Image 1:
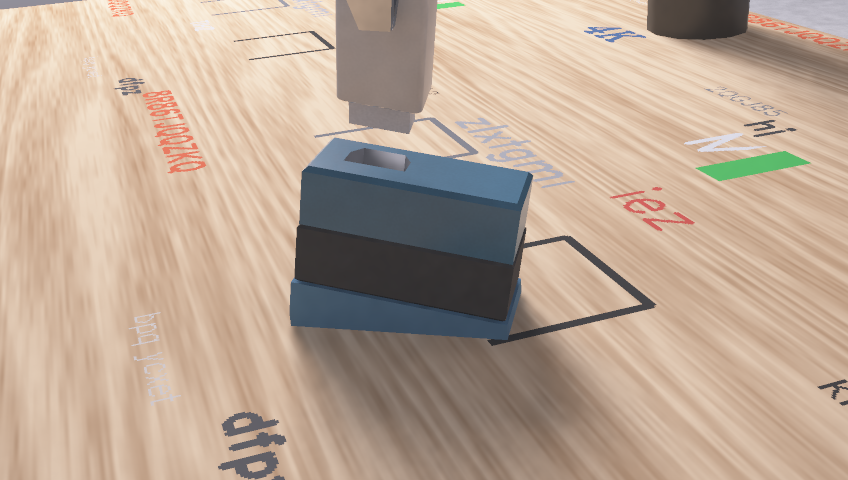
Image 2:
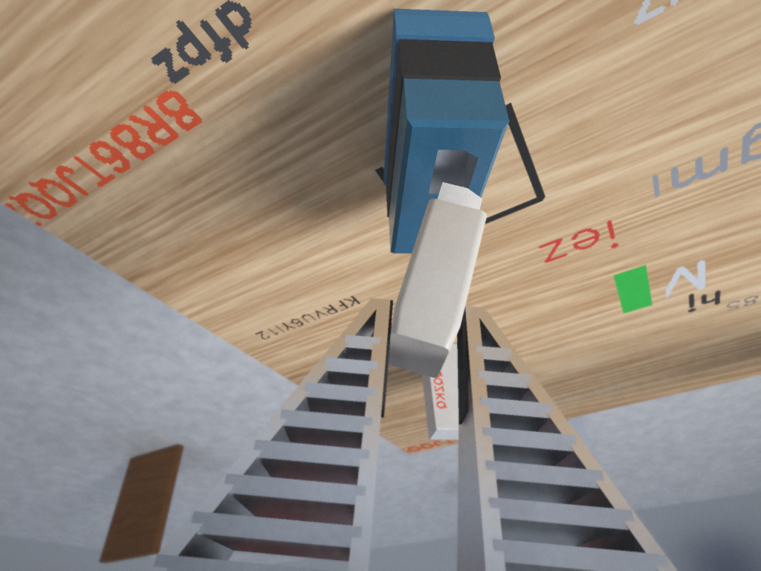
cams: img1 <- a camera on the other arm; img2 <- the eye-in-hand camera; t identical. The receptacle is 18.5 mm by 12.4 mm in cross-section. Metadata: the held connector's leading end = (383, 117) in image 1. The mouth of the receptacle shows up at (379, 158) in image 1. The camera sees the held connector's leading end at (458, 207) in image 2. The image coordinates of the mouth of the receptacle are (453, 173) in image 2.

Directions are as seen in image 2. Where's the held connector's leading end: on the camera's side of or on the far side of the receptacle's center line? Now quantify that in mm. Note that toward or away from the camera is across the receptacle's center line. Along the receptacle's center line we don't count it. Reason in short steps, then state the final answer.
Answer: Image 2: tip at (458, 207), receptacle at (453, 173)
Image 1: tip at (383, 117), receptacle at (379, 158)
Let g be the gap along the axis, d the offset away from image 2's camera, and s the offset to the right in image 2
s ≈ -0.1 mm
In image 2 it looks 9.7 mm out along the axis: 0.73 g + 0.68 d = 9.7
In image 1 it looks 0.2 mm across the axis (right is positive): 1.0 d - 0.06 s = 0.2
Solving: g = 13.1 mm, d = 0.2 mm
Answer: far side, 0.2 mm
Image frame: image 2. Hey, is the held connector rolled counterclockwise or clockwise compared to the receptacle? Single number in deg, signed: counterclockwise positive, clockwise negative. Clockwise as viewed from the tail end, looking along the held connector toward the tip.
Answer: 1
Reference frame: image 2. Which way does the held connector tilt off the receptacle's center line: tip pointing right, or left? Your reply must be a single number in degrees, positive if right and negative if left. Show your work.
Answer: Tip at (458, 207)
30 mm back along its center line: (433, 294)
If it were straight, that would be at (471, 298)
The difference has a component of 36.7 px left
At about 3.9 px/mm, that's 36.7 / 3.9 = 9.4 mm
Its tail end leans asin(9.4 / 30) = 18° that way, so its tip points right
Answer: 18
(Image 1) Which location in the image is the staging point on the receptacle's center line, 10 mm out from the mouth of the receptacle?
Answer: (382, 126)
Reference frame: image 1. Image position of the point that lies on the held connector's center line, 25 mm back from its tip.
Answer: (385, 44)
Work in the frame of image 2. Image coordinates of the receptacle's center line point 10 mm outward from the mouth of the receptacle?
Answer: (457, 198)
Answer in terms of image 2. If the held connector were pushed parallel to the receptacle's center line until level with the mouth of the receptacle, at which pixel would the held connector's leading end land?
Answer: (453, 173)
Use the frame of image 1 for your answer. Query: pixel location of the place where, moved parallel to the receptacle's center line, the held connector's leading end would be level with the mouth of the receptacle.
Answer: (380, 158)
